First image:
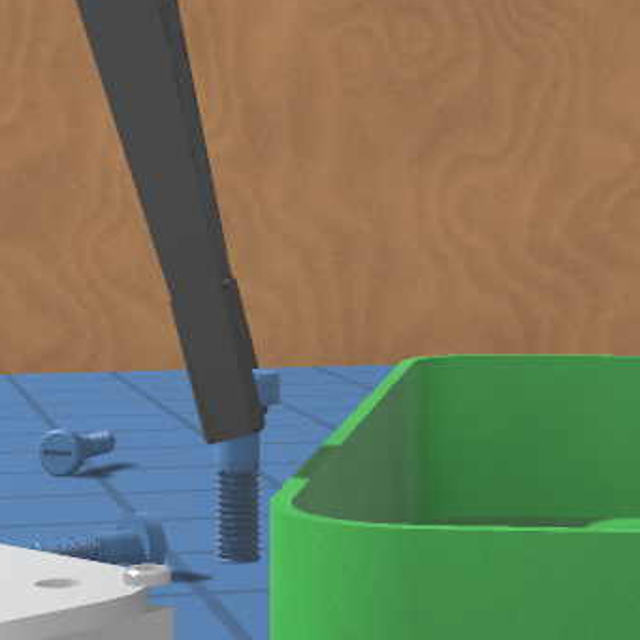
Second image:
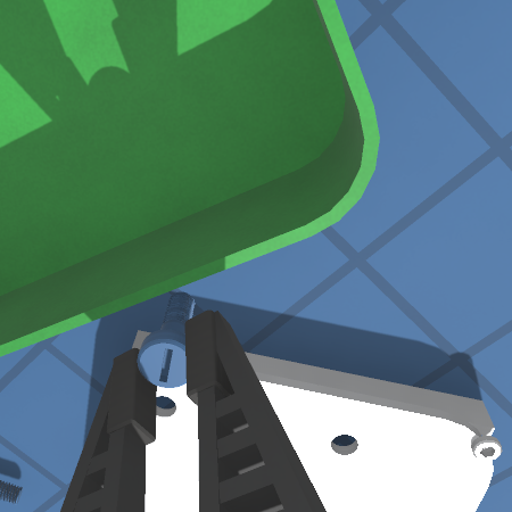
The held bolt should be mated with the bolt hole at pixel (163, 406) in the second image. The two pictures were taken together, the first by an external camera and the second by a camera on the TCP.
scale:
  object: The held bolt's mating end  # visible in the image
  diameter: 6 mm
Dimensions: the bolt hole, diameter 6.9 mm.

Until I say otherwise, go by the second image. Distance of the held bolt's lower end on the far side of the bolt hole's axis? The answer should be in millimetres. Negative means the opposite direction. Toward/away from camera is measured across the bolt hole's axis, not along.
-36.4

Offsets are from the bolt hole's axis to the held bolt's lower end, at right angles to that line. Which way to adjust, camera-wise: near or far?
Far.

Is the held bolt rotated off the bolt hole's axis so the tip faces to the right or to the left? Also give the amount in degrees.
0.0 degrees

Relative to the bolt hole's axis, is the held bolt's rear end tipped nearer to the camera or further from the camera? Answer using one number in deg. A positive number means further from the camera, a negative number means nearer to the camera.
0.0
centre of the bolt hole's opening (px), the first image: (59, 583)
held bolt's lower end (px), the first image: (237, 560)
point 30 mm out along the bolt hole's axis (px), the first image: (58, 374)
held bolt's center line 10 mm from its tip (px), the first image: (237, 484)
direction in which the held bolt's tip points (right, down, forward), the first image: [0.00, 1.00, 0.00]
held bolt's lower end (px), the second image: (182, 302)
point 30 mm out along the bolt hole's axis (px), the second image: (143, 491)
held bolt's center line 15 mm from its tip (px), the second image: (172, 338)
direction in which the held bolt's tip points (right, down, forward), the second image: [0.14, -0.46, 0.88]
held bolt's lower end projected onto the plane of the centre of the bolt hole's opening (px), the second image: (186, 286)
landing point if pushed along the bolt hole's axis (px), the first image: (238, 619)

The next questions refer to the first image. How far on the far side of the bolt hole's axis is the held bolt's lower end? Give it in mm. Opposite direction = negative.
-27.1

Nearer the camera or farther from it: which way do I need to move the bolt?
Farther from it.
